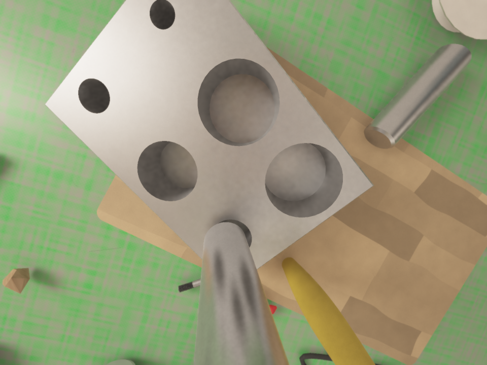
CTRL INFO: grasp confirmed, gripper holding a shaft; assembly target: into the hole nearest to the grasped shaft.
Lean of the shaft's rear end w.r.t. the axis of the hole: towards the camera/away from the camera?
Towards

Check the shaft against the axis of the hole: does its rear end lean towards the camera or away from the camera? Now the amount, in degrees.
Towards, 5°

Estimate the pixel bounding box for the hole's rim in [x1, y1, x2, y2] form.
[211, 219, 251, 256]

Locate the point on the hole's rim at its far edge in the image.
(226, 256)

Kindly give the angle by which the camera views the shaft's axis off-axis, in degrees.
27°

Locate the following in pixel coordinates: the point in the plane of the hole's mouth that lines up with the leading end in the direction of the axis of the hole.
(226, 236)

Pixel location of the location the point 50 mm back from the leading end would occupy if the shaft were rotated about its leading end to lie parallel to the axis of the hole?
(208, 298)

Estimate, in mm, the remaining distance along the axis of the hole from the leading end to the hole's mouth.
5.6 mm

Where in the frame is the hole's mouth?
(231, 238)

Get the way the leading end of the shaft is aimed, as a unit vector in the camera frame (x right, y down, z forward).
[-0.15, -0.20, 0.97]

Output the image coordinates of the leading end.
(224, 240)

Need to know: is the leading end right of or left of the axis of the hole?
Left

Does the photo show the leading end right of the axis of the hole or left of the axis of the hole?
Left

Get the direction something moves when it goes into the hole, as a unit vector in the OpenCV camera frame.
[0.06, -0.24, 0.97]

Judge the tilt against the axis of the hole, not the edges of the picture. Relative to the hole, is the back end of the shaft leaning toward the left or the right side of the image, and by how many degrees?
Toward the right side, 11 degrees

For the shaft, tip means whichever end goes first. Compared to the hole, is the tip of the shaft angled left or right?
Left.
